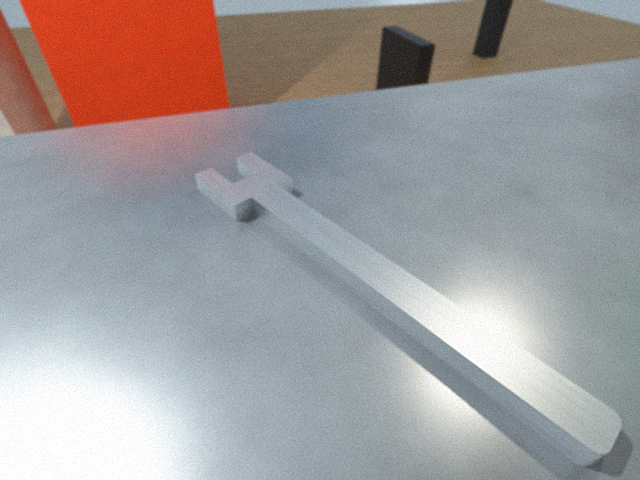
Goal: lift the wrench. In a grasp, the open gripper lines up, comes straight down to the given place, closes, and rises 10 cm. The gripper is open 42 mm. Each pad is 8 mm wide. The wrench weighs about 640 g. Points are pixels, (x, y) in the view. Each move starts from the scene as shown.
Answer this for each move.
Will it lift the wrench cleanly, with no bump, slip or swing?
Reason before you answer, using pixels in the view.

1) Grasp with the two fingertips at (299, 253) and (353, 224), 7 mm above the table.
Way in: clear.
The fingers overlap it by 5 mm from their tips.
Width at the pads: 21 mm
Once gripped, the pads press on it head-on.
Weight: about 640 g
Center of mass: (336, 250), 11 mm horizontally from the middle of where it's gripped
The pads can hold that.
Answer: Yes.

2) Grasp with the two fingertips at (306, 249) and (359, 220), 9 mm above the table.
Way in: clear.
The fingers overlap it by 4 mm from their tips.
Width at the pads: 21 mm
Once gripped, the pads press on it head-on.
Weight: about 640 g
Center of mass: (336, 250), 9 mm horizontally from the middle of where it's gripped
The pads can hold that.
Answer: Yes.

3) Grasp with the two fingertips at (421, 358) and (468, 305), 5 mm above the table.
Way in: clear.
The fingers overlap it by 8 mm from their tips.
Width at the pads: 21 mm
Once gripped, the pads press on it head-on.
Weight: about 640 g
Center of mass: (336, 250), 73 mm horizontally from the middle of where it's gripped
That's more twist than the pads can resist.
Answer: No.

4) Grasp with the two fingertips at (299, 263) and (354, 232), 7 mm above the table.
Way in: clear.
The fingers overlap it by 6 mm from their tips.
Width at the pads: 22 mm
Once gripped, the pads press on it head-on.
Weight: about 640 g
Center of mass: (336, 250), 4 mm horizontally from the middle of where it's gripped
The pads can hold that.
Answer: Yes.

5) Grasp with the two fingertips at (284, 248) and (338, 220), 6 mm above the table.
Way in: clear.
The fingers overlap it by 7 mm from their tips.
Width at the pads: 21 mm
Once gripped, the pads press on it head-on.
Weight: about 640 g
Center of mass: (336, 250), 20 mm horizontally from the middle of where it's gripped
The pads can hold that.
Answer: Yes.
